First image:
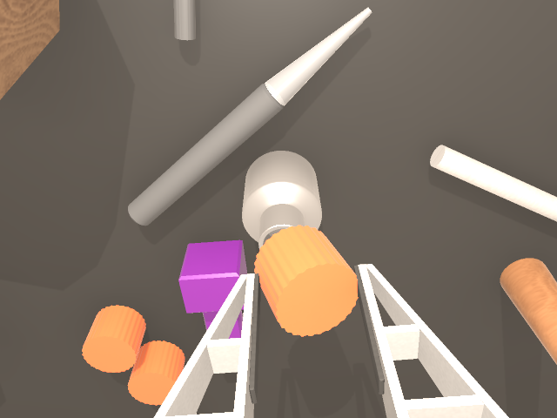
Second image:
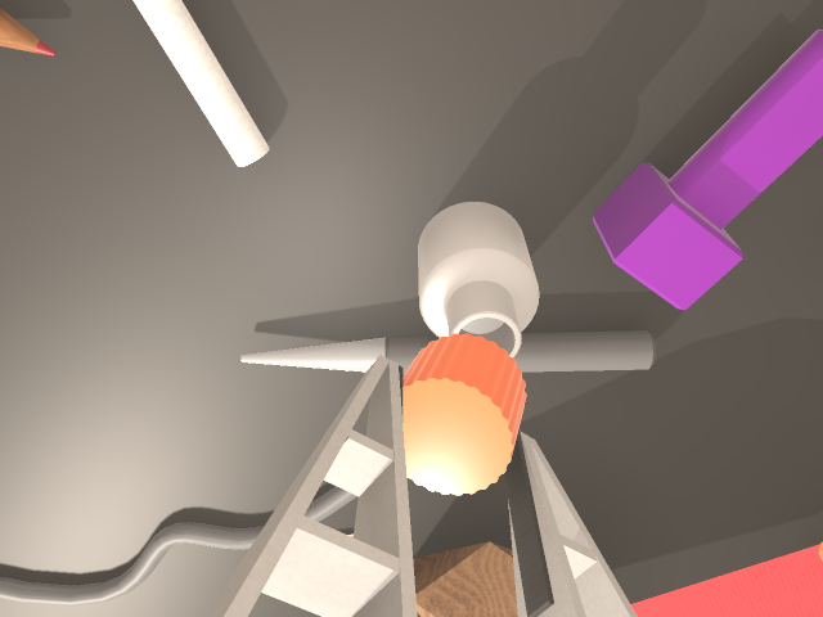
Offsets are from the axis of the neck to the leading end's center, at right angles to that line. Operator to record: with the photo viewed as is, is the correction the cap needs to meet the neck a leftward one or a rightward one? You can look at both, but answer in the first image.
Leftward
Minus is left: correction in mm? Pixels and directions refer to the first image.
-2.7 mm
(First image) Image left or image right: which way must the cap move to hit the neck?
Image left
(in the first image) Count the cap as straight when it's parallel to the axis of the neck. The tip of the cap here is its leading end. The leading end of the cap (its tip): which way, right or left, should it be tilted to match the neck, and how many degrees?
Right, 18.8°
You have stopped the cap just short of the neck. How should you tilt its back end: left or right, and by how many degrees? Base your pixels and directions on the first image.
Left, 18.8°
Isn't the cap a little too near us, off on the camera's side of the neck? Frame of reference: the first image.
Yes
